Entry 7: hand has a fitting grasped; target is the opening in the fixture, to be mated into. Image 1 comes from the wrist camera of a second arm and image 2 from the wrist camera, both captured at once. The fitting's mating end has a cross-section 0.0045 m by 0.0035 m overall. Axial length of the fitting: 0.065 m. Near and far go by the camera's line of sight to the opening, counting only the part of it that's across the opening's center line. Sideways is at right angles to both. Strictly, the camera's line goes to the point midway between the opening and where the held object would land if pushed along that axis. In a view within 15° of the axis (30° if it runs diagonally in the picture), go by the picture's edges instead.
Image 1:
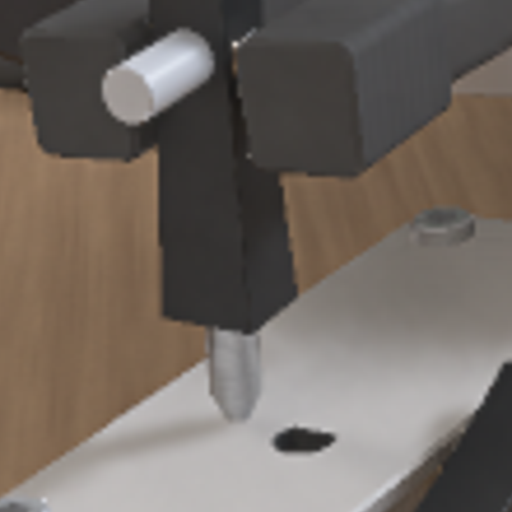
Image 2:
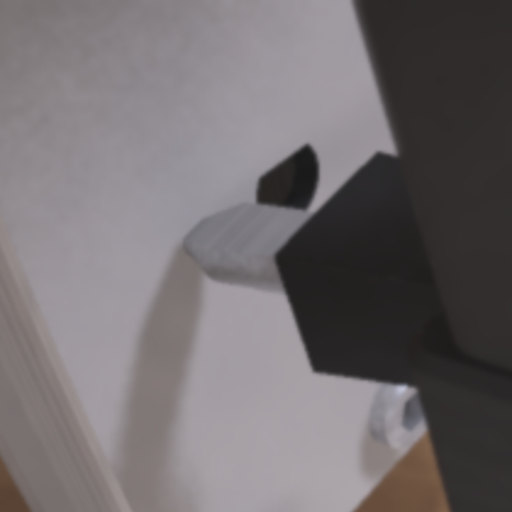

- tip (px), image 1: [238, 416]
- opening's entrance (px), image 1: [304, 439]
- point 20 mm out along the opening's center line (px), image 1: [274, 207]
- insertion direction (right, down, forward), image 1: [0.13, 0.88, 0.46]
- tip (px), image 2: [195, 236]
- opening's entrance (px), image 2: [288, 184]
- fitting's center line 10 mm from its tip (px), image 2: [345, 261]
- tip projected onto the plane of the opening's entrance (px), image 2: [192, 236]
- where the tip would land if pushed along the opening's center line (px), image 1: [238, 418]
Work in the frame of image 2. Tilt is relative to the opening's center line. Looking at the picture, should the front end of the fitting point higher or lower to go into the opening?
higher
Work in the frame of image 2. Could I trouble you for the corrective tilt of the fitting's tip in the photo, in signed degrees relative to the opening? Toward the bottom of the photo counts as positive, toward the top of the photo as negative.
-3°
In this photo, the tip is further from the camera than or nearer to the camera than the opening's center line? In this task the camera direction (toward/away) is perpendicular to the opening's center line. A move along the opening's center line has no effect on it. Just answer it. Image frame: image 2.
nearer
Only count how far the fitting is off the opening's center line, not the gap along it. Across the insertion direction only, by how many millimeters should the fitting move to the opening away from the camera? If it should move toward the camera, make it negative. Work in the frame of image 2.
+6.5 mm
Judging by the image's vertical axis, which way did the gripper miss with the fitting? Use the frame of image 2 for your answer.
Down
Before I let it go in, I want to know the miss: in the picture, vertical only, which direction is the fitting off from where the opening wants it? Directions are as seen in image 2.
Down
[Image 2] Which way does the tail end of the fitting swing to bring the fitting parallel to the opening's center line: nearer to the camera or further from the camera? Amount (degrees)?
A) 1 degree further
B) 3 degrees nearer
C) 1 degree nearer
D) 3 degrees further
B
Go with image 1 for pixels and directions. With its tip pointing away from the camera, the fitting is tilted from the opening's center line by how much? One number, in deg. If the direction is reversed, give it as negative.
2
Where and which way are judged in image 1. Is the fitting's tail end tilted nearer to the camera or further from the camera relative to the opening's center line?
nearer
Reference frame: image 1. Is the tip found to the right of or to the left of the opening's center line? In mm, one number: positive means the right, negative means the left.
-5.1
